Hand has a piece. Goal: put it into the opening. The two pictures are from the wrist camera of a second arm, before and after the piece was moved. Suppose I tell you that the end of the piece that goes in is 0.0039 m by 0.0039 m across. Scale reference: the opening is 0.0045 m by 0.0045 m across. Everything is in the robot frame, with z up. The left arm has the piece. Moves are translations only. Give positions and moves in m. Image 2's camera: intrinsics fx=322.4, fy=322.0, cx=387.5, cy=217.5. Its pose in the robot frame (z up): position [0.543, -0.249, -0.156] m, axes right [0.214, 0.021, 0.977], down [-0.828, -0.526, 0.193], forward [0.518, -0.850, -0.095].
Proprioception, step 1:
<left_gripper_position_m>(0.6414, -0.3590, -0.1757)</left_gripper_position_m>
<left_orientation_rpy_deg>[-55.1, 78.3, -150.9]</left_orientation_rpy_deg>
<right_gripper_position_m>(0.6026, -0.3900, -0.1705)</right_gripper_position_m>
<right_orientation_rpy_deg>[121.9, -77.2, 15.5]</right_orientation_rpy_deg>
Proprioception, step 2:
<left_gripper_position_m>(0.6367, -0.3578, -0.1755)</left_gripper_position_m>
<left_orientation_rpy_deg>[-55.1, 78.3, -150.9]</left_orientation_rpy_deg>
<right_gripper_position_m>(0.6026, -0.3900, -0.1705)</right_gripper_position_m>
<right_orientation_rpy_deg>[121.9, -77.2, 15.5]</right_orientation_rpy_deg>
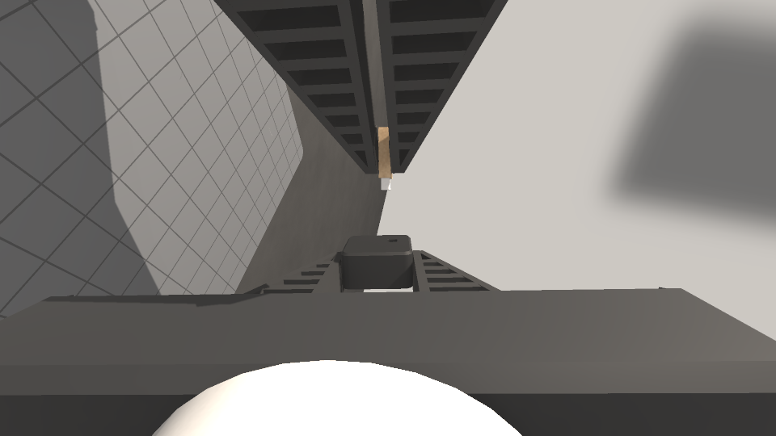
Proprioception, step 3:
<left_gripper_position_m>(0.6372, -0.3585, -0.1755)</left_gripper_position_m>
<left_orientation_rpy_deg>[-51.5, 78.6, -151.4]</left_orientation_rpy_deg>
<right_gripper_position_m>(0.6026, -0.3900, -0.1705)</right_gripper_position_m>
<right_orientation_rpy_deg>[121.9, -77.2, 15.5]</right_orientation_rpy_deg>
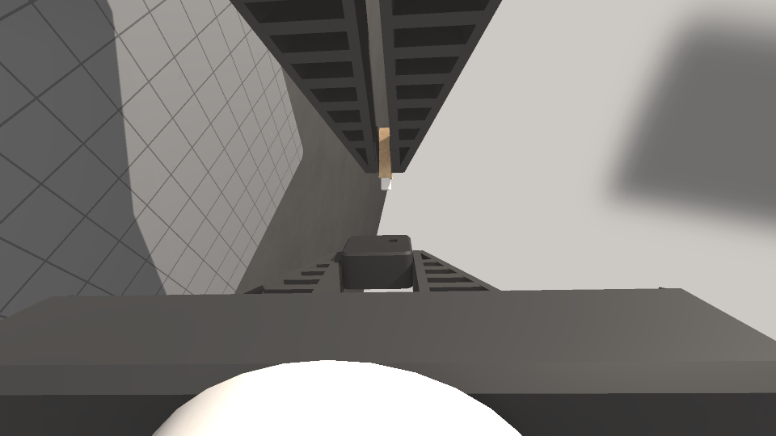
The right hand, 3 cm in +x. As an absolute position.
(0.6326, -0.3900, -0.1705)
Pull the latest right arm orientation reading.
[121.9, -77.2, 15.5]
